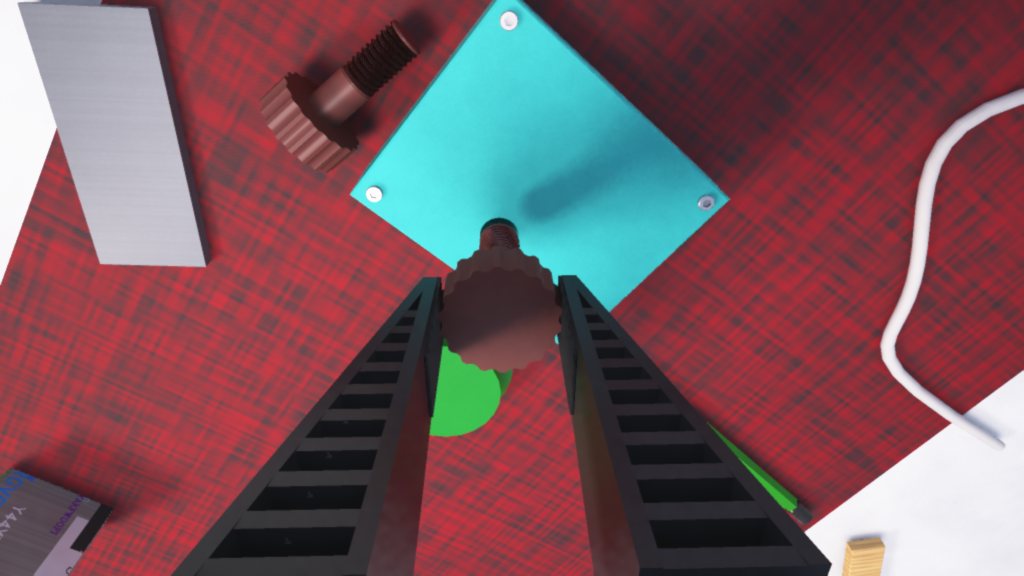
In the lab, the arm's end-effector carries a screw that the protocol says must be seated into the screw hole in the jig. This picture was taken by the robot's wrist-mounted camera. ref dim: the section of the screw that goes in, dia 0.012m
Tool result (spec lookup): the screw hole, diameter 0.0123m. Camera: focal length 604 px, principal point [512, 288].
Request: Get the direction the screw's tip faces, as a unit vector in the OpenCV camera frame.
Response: [-0.02, -0.48, 0.88]
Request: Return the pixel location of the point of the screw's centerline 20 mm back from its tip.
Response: [499, 272]
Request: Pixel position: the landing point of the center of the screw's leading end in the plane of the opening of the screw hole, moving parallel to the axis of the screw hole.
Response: [499, 226]
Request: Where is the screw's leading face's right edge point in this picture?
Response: [518, 240]
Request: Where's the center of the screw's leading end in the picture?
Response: [499, 241]
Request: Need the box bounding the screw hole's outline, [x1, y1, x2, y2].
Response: [479, 217, 518, 253]
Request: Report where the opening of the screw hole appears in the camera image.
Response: [499, 235]
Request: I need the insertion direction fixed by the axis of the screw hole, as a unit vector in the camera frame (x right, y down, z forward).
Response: [-0.02, -0.48, 0.88]
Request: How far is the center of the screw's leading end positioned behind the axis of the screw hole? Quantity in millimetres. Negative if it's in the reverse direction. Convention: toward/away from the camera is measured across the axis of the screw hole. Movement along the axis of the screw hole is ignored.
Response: -3
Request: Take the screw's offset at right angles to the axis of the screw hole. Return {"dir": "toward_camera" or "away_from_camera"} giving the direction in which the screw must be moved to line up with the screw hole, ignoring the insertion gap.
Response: {"dir": "away_from_camera"}
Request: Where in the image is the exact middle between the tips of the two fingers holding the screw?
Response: [500, 303]
